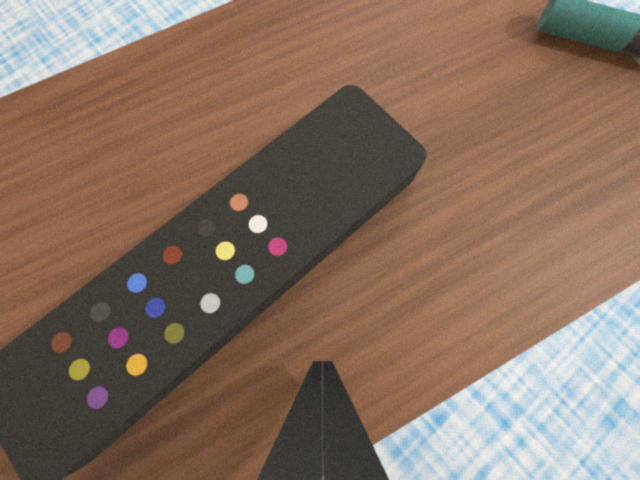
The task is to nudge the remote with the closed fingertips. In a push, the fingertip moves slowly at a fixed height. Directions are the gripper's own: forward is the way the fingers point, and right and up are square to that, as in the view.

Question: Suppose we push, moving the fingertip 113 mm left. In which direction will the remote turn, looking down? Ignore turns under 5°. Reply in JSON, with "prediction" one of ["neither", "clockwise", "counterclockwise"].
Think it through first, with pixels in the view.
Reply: The push goes from (322, 372) to (14, 374).
In the view, it goes mostly left.
The center of mass is at (224, 262).
The push's line passes below the center of mass.
Pushing left, below the center of mass, turns it clockwise.
Answer: {"prediction": "clockwise"}

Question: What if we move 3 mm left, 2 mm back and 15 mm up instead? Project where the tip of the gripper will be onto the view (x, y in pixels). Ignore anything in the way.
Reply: (314, 340)

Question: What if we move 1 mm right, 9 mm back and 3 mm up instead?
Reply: (326, 384)

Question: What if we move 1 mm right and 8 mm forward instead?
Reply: (326, 358)

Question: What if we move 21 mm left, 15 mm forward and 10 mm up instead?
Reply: (269, 325)
